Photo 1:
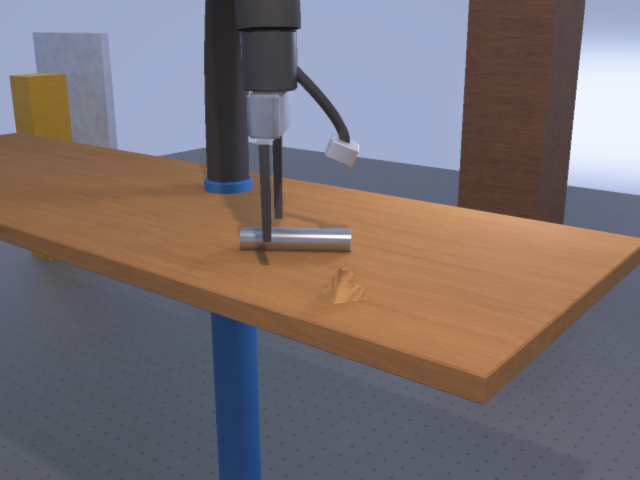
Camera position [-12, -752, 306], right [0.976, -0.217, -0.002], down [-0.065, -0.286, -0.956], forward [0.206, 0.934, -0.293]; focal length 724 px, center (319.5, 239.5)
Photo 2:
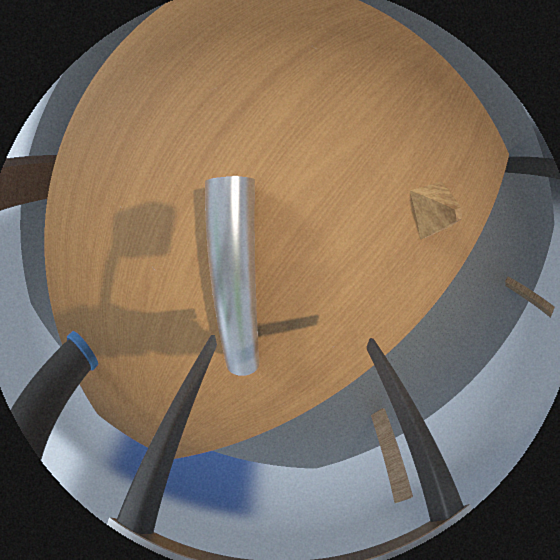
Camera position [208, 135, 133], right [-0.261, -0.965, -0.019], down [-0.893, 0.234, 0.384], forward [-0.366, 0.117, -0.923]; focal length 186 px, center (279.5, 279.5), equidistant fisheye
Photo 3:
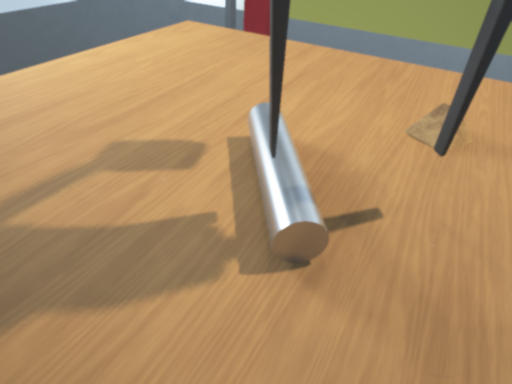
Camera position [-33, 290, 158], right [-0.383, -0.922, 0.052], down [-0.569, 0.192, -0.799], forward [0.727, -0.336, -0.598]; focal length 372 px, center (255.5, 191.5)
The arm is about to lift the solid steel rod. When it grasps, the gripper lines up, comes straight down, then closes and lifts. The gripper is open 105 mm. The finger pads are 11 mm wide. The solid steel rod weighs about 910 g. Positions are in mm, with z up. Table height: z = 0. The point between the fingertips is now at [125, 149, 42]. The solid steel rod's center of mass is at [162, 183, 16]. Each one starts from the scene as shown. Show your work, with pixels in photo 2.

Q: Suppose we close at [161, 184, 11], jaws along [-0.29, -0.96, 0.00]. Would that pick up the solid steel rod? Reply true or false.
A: Open fingertips: [174, 285] and [305, 291]
Their height above the table: 11 mm
Way in: clear.
The fingers overlap it by 20 mm from their tips.
Width at the pads: 31 mm
Once gripped, the pads press on it head-on.
Weight: about 910 g
Center of mass: [234, 290], 1 mm horizontally from the middle of where it's gripped
The pads can hold that.
Answer: true

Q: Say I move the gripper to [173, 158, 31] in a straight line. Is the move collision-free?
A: Path of the gripper's tip: [294, 345] to [261, 275]
Height above the table: 42 mm to 31 mm
Nothing is in the way.
Answer: Yes.
